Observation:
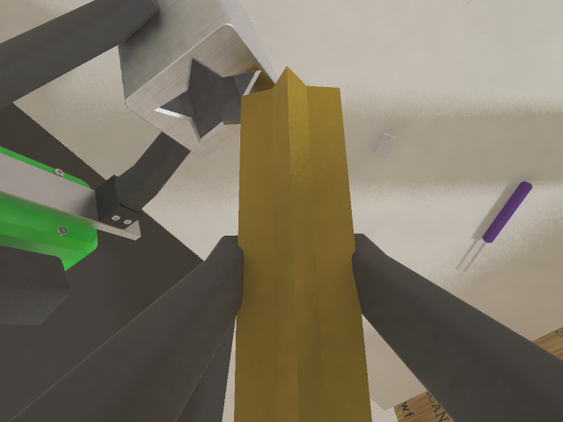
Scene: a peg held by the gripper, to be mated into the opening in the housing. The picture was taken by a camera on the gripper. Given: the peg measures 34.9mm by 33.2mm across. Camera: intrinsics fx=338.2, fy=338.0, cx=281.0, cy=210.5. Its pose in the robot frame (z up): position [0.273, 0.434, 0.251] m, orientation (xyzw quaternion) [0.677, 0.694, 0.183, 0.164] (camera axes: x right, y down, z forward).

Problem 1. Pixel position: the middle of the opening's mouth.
[213, 103]

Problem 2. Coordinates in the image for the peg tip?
[291, 102]

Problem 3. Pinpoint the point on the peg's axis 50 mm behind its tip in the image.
[295, 232]

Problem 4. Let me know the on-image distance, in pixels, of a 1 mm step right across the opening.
2.8

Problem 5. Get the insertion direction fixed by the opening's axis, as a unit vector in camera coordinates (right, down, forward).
[-0.30, -0.83, 0.47]

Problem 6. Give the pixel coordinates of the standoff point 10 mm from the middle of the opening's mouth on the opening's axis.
[219, 123]

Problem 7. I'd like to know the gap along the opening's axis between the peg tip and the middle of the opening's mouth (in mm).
6.5 mm

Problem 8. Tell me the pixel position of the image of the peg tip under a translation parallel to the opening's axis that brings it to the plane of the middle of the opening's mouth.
[285, 90]

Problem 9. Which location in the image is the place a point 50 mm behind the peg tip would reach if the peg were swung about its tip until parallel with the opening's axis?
[344, 215]

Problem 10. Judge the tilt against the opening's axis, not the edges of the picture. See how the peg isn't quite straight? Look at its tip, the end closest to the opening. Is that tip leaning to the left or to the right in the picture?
Right

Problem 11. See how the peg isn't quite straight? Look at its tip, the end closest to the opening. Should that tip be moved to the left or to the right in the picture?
Left

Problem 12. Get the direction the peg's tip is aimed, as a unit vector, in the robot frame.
[-0.67, -0.03, -0.74]

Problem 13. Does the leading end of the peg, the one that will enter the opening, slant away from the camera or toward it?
toward

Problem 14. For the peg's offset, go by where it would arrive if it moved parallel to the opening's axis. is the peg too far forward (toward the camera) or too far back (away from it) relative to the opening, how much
too far back, 7.0 mm

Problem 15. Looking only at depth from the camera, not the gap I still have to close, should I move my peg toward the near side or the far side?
Toward the near side.

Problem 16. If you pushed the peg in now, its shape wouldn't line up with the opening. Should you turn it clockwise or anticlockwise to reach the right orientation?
Turn it anticlockwise.

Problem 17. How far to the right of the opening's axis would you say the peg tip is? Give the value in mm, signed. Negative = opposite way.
26.5

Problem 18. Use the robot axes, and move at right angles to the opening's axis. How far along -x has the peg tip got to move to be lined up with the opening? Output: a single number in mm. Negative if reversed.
-4.1

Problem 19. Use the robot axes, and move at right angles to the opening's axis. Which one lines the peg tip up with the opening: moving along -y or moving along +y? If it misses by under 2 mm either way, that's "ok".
-y
